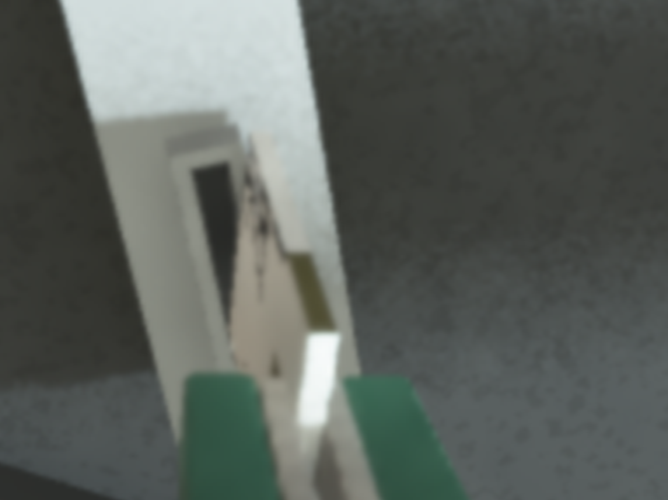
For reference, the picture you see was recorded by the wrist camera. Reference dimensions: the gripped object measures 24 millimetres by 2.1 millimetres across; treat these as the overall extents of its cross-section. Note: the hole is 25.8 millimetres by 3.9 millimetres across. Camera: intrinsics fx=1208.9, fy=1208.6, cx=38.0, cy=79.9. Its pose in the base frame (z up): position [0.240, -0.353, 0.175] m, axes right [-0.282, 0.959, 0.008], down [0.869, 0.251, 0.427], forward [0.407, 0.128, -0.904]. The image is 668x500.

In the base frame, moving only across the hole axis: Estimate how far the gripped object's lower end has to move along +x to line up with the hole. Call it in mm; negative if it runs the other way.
5.2
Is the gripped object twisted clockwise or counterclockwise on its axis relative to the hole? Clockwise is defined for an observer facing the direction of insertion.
clockwise
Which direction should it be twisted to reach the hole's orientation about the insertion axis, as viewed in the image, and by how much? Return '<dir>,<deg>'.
counterclockwise,15
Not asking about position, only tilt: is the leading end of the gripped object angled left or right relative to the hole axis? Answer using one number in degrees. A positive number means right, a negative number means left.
1
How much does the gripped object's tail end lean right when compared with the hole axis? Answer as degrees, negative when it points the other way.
-1
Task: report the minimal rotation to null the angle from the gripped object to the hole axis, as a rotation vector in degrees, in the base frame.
[-1, -1, 0]
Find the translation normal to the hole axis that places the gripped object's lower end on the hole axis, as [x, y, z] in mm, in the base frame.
[5.2, 0.3, 0.0]
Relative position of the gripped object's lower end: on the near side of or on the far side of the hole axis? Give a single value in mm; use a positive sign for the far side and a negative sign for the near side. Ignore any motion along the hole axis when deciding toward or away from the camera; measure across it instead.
-4.4
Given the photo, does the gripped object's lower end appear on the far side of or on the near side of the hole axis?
near side
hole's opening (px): [231, 268]
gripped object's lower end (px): [248, 234]
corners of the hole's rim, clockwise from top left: [190, 168], [228, 160], [270, 360], [235, 367]
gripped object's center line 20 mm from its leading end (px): [281, 359]
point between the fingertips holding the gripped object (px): [292, 420]
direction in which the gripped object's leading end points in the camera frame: [0.02, -0.43, 0.90]
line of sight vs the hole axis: 35°
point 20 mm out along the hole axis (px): [265, 394]
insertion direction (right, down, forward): [-0.01, -0.43, 0.90]
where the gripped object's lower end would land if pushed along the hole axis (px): [247, 227]
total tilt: 1°
